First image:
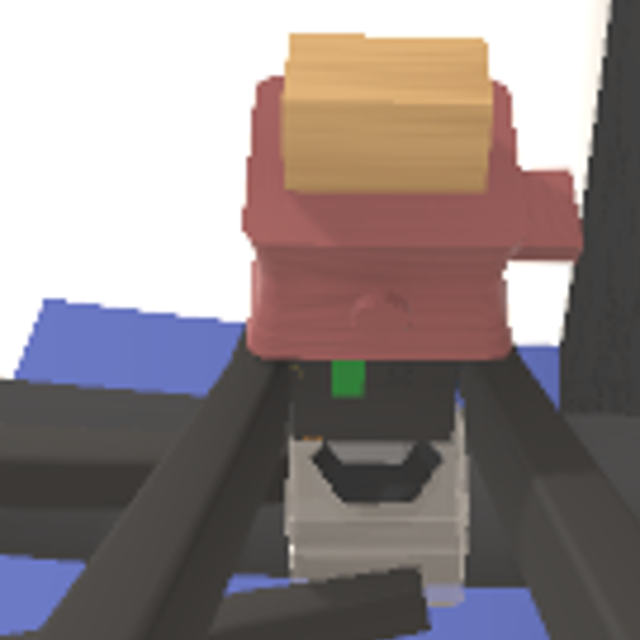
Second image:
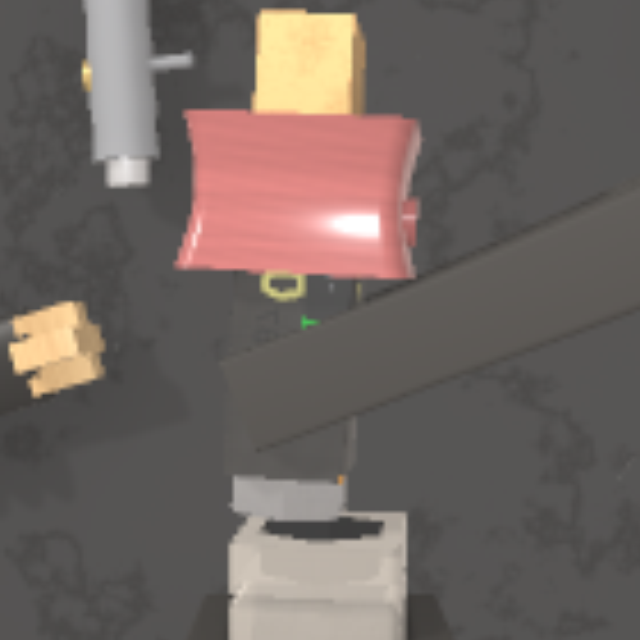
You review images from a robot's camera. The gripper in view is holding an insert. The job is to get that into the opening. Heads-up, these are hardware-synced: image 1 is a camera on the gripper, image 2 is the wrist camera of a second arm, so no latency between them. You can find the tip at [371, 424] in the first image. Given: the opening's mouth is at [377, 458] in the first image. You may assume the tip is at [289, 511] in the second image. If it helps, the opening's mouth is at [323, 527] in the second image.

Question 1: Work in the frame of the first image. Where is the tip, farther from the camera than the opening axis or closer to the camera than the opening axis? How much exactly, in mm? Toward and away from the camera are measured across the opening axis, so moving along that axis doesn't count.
farther, 4 mm
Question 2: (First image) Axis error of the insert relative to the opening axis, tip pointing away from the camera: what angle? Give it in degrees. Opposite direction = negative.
2
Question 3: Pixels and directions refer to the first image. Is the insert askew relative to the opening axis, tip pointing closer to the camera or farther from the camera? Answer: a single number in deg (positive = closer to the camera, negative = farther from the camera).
-2
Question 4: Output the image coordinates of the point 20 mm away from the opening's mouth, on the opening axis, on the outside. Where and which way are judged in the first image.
[378, 362]
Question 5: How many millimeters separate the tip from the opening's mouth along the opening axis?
2 mm
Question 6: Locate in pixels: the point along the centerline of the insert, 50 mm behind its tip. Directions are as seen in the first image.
[383, 158]
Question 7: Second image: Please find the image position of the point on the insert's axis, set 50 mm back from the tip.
[310, 127]
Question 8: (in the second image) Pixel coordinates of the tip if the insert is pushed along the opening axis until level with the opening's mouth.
[289, 527]
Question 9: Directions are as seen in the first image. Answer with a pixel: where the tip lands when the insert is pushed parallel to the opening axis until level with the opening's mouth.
[371, 434]
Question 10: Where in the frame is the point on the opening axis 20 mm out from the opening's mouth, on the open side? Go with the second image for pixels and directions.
[325, 376]
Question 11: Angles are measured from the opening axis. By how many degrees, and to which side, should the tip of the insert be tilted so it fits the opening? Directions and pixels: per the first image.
2° to the right
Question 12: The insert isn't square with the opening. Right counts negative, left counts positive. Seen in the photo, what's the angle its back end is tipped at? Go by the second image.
-2°
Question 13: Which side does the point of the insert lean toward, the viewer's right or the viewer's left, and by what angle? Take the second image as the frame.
The viewer's left, 2°
